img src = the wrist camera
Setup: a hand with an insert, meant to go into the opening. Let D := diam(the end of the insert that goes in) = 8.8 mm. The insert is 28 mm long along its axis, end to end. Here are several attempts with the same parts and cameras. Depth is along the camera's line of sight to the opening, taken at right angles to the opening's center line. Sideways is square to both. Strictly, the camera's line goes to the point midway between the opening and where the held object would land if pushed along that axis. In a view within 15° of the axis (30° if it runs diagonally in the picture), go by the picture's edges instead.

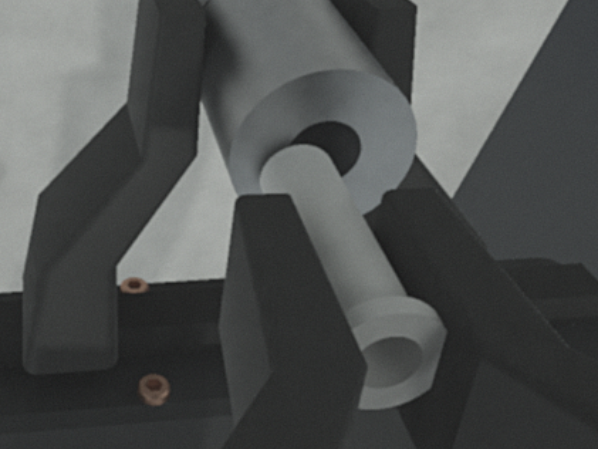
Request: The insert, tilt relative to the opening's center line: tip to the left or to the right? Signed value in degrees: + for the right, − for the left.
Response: 0.0

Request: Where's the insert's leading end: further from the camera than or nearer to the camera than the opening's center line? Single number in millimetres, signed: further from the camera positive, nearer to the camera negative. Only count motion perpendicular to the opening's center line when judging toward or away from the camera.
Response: 0.5

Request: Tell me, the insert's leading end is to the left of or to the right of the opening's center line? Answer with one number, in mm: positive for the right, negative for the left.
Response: -4.0

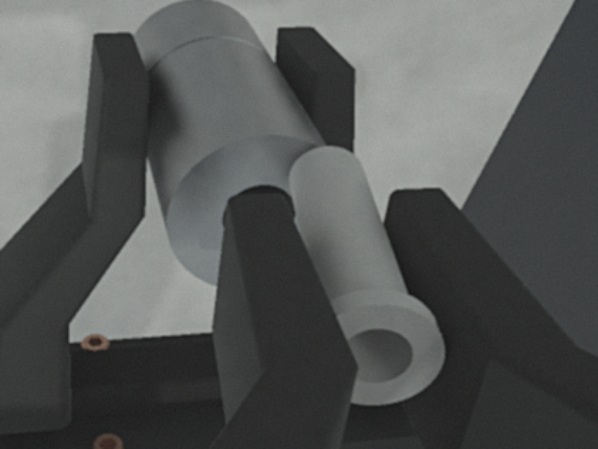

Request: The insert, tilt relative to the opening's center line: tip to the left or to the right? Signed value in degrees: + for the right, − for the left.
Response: 9.1

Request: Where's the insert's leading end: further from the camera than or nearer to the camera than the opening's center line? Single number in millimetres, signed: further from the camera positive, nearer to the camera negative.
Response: -1.5

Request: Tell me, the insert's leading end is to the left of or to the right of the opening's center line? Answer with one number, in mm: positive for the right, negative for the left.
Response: 9.3

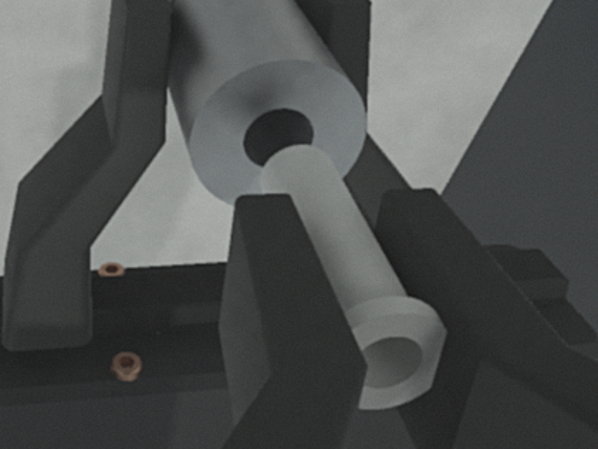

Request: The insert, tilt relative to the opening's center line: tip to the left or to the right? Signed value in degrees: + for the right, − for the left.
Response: 0.0

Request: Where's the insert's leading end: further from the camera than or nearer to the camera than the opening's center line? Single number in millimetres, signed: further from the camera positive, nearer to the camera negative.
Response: 0.0

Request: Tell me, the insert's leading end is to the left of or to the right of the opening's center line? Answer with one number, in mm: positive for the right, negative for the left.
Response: 0.0

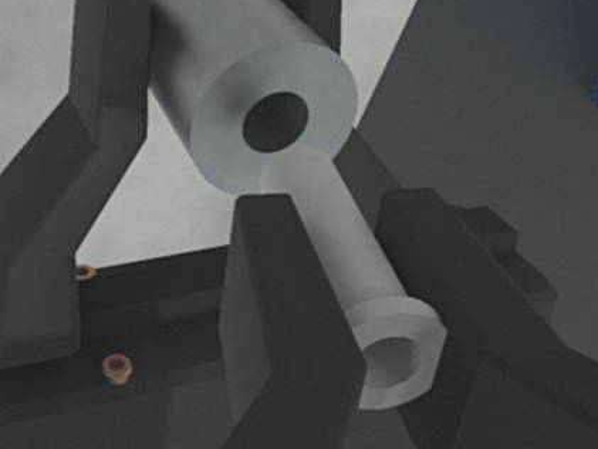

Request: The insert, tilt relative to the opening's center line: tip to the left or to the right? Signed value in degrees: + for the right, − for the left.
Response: 7.4

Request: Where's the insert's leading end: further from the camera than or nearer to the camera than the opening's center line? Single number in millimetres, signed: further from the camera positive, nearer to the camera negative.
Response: 1.3

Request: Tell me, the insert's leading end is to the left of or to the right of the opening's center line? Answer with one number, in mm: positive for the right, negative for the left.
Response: -2.0

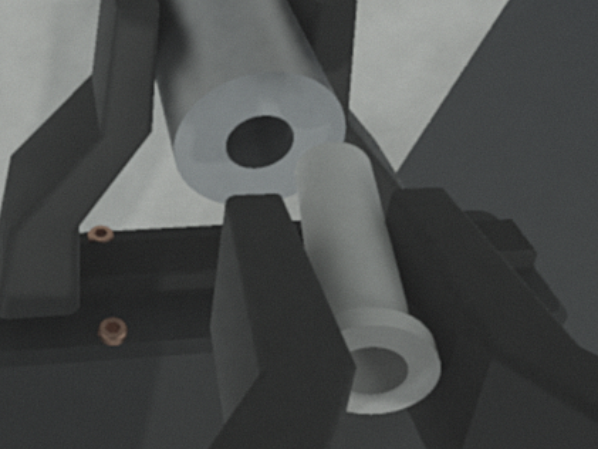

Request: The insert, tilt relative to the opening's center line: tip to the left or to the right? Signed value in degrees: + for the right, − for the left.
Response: 9.0

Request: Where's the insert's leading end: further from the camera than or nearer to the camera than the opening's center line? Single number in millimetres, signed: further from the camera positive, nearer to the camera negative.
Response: -1.8

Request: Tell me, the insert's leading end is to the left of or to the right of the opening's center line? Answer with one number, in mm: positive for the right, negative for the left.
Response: 6.9

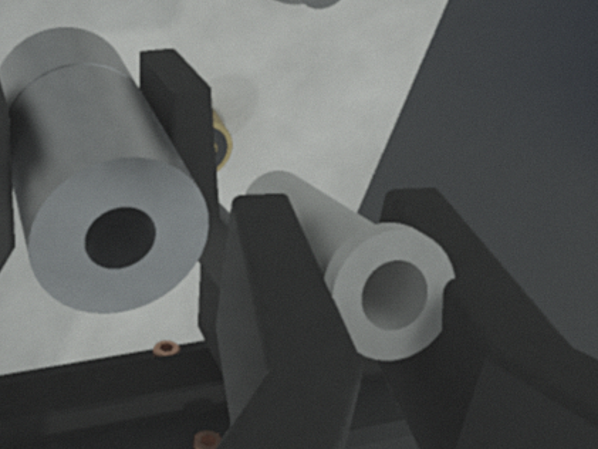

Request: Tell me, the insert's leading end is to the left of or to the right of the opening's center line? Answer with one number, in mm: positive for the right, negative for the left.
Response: 18.5

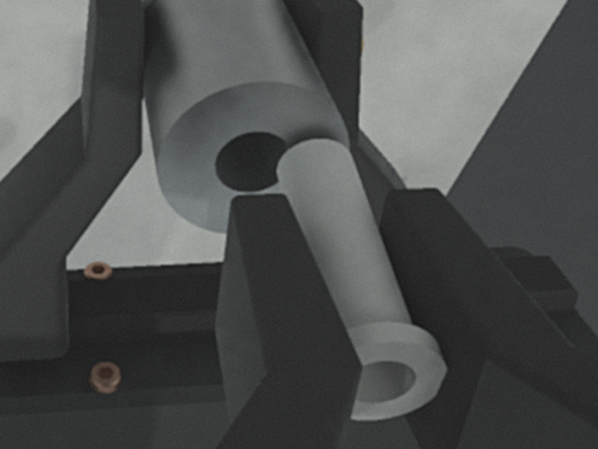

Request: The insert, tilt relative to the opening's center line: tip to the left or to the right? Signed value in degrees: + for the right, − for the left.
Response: 4.1

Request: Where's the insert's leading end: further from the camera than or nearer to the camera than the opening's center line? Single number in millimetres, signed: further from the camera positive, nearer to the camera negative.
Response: 2.9

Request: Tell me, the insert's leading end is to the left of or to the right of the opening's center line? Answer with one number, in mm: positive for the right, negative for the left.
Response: 6.5
